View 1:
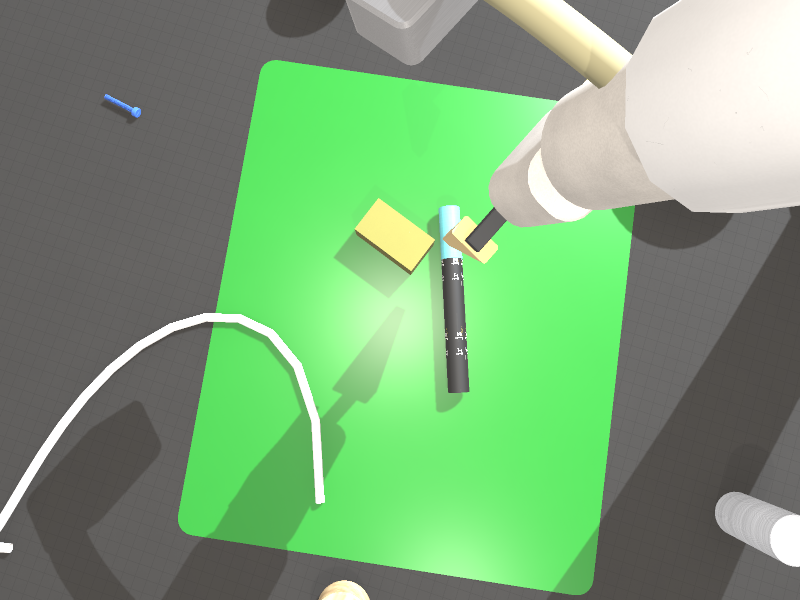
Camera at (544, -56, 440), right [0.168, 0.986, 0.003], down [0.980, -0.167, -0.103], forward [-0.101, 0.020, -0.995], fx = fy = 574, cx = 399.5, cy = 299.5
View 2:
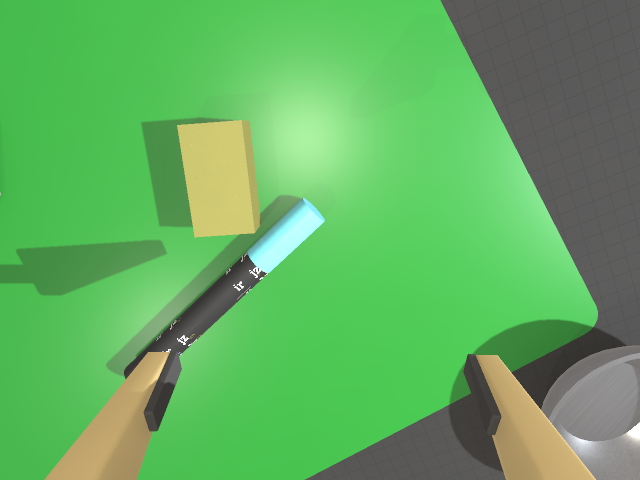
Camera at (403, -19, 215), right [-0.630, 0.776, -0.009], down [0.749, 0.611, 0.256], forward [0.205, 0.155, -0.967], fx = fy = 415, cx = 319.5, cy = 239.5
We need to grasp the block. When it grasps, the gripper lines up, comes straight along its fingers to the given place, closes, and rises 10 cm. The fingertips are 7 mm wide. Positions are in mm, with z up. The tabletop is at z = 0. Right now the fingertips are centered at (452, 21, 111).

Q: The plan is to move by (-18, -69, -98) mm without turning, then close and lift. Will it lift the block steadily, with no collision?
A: Yes

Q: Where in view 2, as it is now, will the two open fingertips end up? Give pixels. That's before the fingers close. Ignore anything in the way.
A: (149, 140) and (318, 141)

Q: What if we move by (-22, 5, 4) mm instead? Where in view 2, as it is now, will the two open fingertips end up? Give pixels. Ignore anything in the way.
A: (236, 320) and (540, 323)

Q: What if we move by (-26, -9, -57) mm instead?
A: (246, 226) and (448, 227)

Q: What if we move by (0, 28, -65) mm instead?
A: (282, 317) and (463, 319)

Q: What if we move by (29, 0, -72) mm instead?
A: (197, 319) and (369, 320)
